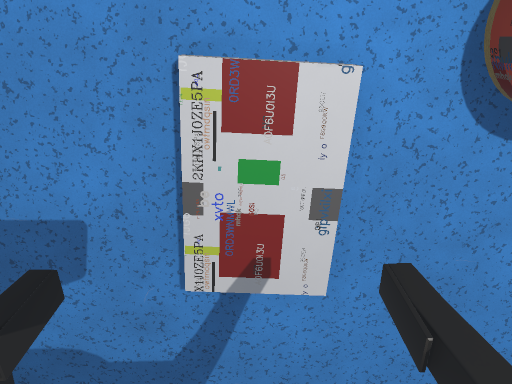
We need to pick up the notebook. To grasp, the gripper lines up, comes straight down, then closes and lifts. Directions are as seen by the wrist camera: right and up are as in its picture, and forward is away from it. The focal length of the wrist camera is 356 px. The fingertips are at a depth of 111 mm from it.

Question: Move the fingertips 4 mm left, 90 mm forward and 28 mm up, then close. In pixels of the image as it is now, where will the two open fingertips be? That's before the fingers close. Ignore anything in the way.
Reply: [142, 192] and [318, 190]

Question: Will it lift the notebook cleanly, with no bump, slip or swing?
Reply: No
